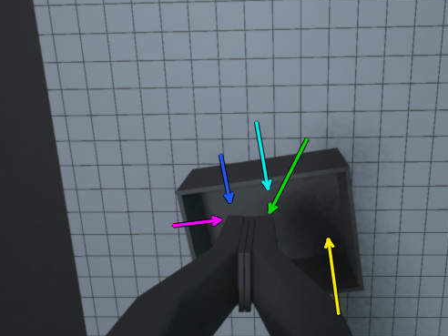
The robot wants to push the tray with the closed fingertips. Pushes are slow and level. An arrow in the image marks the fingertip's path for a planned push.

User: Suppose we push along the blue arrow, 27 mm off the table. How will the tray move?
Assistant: It slides, and turns counterclockwise by about 15° (seen from above).
